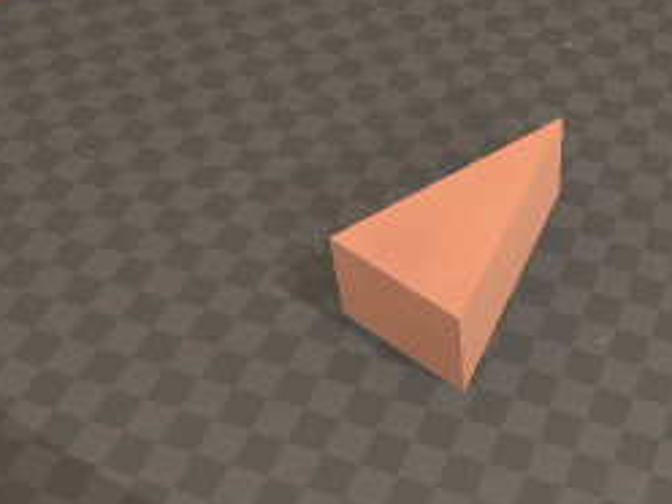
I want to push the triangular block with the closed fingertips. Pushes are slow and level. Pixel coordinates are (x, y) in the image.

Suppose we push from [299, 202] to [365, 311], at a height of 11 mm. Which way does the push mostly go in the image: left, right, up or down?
down

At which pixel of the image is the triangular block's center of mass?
[457, 258]

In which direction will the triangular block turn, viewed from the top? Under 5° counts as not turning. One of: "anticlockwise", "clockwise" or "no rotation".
anticlockwise
